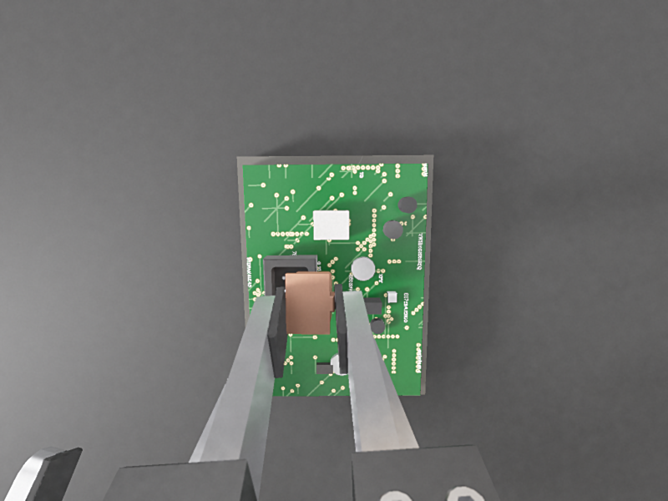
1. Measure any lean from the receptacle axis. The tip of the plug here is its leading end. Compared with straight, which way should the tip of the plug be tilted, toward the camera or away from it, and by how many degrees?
Toward the camera, 6°

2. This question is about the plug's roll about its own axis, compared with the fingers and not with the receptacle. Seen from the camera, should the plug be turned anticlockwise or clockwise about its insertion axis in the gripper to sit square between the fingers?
Anticlockwise

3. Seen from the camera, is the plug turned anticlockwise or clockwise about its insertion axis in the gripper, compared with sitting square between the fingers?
Clockwise

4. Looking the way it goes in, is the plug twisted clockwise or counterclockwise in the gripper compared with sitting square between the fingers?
It's twisted clockwise in the gripper.

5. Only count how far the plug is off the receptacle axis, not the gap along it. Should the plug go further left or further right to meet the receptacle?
left

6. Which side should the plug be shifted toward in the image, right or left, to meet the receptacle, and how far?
Left, 7 mm

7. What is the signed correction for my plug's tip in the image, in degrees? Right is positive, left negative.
-5°

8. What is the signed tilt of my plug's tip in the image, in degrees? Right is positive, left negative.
5°

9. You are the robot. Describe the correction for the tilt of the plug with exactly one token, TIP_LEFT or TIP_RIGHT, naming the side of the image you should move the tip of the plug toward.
TIP_LEFT
